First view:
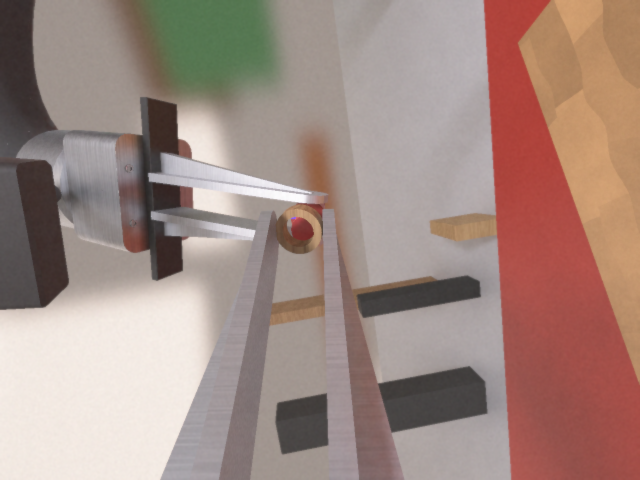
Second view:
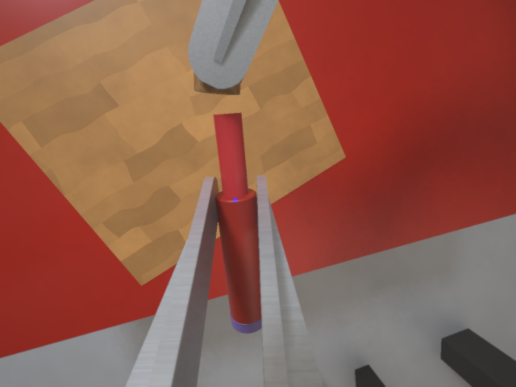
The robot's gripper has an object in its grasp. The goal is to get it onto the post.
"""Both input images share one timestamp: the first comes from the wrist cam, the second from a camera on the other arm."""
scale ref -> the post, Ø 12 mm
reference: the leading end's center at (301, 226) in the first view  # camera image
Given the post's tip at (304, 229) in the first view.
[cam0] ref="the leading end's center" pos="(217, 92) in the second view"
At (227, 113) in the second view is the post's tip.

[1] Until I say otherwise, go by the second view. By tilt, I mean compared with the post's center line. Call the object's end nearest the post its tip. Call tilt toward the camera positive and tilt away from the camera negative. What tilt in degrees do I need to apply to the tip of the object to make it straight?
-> +8°

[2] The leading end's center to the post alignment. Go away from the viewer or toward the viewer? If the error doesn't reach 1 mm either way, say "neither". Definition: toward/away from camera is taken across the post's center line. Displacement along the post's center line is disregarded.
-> neither

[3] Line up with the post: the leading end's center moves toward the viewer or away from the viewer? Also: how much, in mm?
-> 0.6 mm away

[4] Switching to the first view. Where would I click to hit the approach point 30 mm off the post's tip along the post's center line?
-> (300, 246)

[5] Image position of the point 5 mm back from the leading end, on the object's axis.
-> (299, 230)

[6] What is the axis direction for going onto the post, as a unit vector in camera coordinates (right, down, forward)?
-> [0.00, -0.22, 0.98]

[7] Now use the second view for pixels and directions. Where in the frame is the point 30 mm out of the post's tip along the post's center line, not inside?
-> (218, 31)

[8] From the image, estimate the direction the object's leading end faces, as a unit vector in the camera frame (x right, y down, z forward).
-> [-0.09, 0.90, 0.43]

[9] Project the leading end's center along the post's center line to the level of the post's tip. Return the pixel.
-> (219, 114)

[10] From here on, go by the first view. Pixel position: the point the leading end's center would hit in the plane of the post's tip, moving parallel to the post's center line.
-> (302, 222)

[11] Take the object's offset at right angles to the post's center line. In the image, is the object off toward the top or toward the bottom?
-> Top
